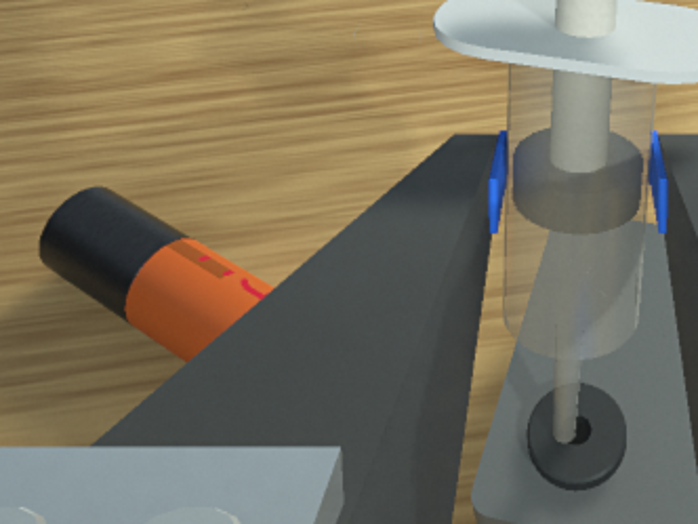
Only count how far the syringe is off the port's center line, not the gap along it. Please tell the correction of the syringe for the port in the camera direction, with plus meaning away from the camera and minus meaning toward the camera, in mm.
+1 mm

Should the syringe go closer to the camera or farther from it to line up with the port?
Farther

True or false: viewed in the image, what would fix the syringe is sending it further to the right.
True

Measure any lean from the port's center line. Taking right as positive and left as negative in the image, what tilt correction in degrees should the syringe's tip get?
5°

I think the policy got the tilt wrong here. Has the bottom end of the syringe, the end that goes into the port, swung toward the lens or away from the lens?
toward

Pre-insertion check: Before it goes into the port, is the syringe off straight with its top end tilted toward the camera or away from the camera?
Its top end is tilted 19° away from the camera.
